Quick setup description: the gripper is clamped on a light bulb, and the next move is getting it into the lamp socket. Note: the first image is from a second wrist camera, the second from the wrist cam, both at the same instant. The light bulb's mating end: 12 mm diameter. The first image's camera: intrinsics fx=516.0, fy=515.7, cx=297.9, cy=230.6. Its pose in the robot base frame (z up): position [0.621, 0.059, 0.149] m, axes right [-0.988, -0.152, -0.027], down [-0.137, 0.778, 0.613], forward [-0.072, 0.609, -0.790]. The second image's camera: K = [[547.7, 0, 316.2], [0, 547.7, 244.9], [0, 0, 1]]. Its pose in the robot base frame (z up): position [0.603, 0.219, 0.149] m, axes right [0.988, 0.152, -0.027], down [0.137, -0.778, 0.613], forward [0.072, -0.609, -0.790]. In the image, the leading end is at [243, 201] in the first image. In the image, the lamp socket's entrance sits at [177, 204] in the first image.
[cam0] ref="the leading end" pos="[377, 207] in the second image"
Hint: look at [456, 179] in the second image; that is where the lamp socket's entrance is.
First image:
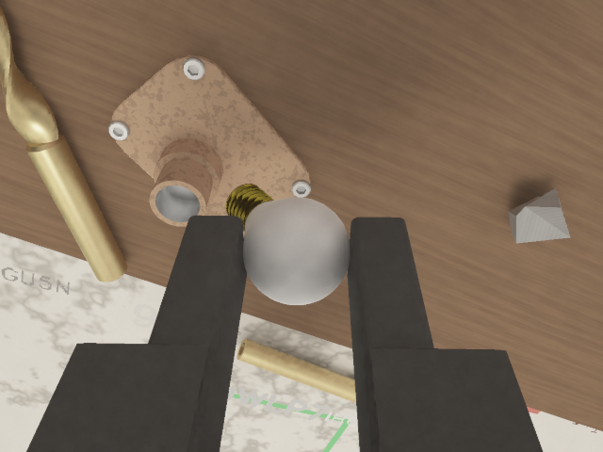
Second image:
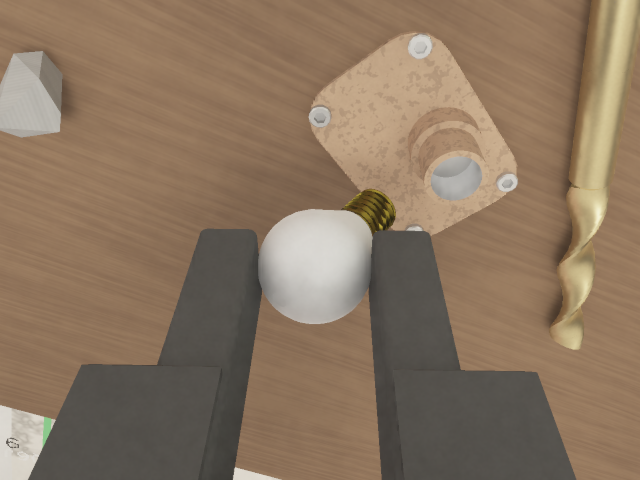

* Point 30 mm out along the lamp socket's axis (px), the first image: [152, 273]
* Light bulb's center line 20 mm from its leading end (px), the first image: [281, 236]
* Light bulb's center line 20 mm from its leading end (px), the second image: [333, 249]
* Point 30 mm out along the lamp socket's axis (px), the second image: [480, 250]
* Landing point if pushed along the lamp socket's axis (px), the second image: [375, 195]
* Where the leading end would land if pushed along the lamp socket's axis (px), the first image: [246, 190]

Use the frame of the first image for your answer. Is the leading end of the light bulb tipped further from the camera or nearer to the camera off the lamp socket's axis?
Further

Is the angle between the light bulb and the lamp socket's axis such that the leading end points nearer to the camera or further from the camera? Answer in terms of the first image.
Further

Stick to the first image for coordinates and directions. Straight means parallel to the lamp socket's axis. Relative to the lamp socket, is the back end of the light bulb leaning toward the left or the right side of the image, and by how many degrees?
Toward the right side, 31 degrees

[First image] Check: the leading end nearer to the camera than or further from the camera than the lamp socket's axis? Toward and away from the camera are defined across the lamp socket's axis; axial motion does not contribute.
Nearer
